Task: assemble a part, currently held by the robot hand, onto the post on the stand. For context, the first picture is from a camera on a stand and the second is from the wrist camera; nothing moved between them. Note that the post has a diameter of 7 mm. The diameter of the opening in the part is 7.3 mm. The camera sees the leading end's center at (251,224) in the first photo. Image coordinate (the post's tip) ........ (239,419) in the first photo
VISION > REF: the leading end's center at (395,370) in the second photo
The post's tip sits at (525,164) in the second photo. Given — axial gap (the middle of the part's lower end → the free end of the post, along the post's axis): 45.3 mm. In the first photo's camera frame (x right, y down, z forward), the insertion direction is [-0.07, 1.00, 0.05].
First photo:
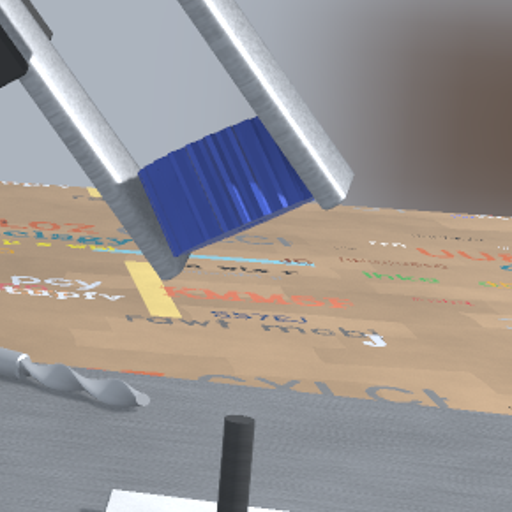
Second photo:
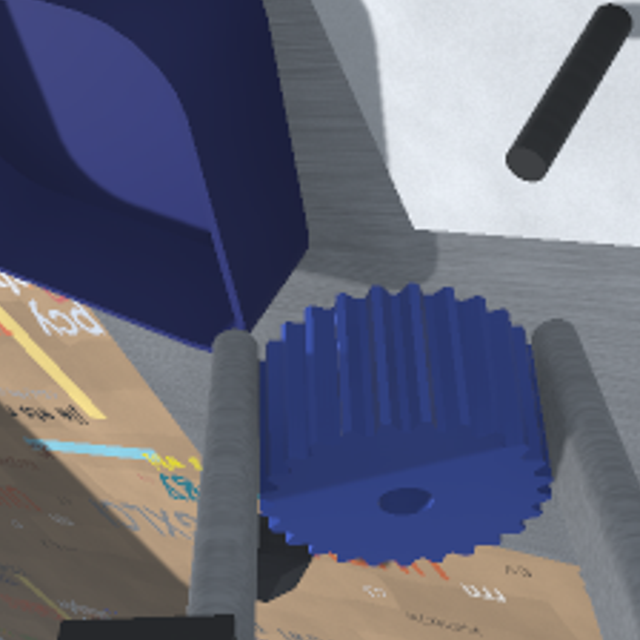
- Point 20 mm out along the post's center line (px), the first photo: (247,333)
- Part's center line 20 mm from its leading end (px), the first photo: (215,143)
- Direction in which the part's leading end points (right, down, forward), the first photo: [0.38, 0.90, -0.21]
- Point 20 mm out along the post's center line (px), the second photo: (471,254)
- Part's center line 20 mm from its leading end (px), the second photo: (405,496)
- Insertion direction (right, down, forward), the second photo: [0.48, -0.76, 0.44]
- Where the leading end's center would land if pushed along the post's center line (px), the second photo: (527,154)
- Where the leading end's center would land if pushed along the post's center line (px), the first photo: (235,421)
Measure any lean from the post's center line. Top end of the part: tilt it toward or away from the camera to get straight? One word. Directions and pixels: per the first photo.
toward
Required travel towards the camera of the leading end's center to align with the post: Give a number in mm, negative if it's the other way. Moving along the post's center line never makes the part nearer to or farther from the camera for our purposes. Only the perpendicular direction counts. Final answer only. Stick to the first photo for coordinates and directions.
-2
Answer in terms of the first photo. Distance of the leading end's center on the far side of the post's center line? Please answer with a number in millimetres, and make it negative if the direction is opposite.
-2
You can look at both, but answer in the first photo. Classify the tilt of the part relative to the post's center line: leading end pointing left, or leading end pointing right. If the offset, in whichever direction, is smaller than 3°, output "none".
Right
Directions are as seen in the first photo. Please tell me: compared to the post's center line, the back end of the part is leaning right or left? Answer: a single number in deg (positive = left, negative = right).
+29
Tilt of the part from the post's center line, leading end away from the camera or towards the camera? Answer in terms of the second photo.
Away
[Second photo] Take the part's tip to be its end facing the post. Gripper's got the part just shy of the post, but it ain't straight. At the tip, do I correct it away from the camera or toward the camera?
Toward
